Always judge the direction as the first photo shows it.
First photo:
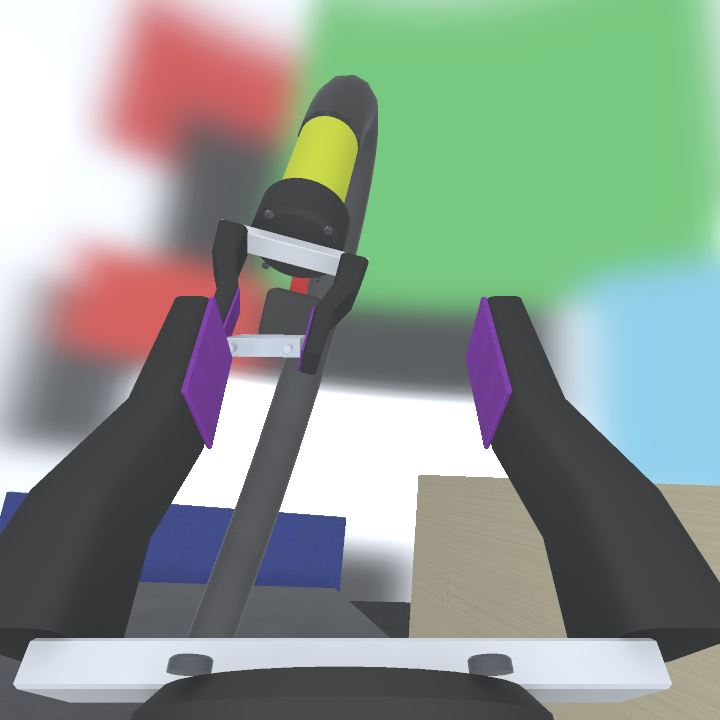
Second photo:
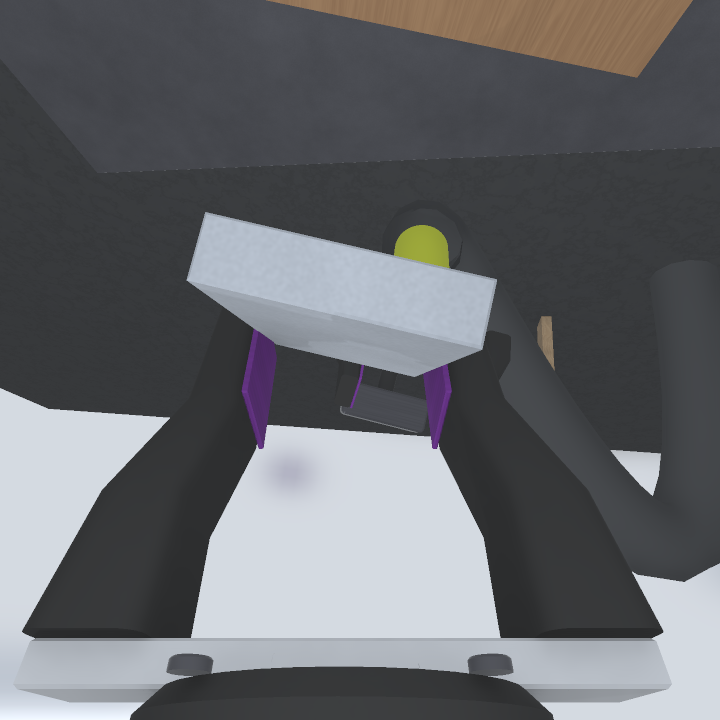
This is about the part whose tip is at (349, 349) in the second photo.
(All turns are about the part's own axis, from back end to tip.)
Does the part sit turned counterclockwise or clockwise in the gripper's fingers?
counterclockwise
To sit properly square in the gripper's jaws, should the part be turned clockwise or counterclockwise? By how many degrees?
clockwise, 13.3°
